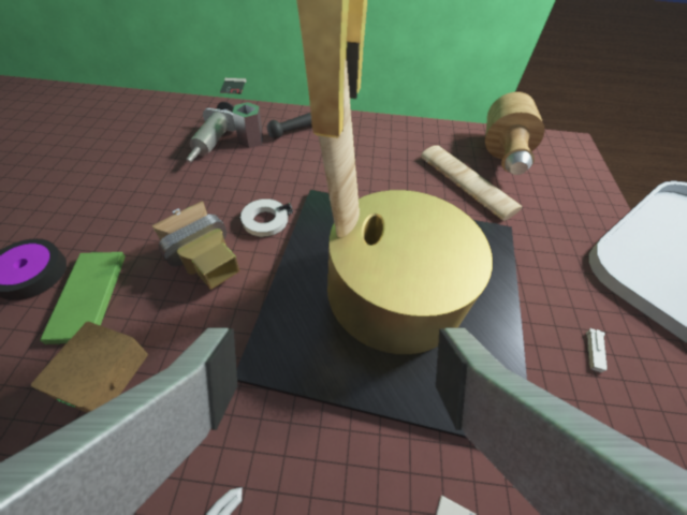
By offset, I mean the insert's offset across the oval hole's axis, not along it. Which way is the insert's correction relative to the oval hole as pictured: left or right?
Right

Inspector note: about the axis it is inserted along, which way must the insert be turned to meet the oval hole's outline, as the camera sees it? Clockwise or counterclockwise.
counterclockwise

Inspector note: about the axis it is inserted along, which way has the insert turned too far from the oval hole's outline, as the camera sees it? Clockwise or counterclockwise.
clockwise

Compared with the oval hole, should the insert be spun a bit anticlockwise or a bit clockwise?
anticlockwise

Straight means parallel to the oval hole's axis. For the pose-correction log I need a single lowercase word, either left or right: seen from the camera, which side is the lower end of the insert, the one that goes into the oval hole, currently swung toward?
right

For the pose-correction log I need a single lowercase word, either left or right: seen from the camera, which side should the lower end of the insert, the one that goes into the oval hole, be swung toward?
left

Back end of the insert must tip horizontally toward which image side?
Right

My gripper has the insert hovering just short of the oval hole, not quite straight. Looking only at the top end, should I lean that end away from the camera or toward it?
Away from the camera.

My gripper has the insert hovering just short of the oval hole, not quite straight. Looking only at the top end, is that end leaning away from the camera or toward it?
Toward the camera.

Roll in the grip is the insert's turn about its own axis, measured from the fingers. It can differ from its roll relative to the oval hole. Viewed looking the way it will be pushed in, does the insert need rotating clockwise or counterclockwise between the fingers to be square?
counterclockwise

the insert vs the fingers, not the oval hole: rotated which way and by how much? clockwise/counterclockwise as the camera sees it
clockwise, 13°

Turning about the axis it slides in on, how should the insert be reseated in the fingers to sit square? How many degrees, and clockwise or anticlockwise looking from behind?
13 degrees anticlockwise
